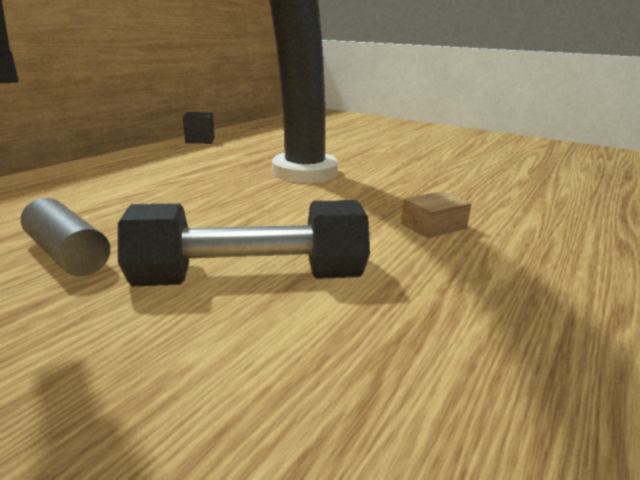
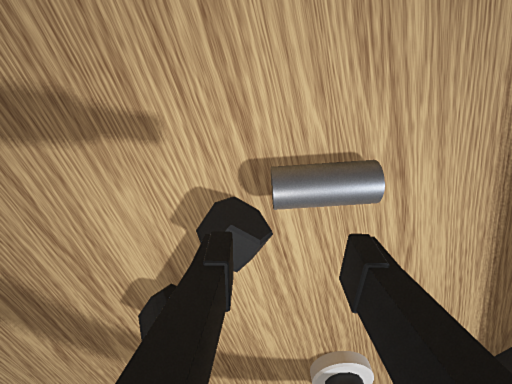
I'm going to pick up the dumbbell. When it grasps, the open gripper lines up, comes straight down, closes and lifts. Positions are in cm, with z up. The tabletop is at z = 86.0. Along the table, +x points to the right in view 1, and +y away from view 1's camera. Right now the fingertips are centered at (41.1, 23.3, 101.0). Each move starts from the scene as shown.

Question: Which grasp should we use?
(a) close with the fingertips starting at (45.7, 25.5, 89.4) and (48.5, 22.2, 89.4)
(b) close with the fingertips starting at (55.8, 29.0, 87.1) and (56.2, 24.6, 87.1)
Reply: (b)
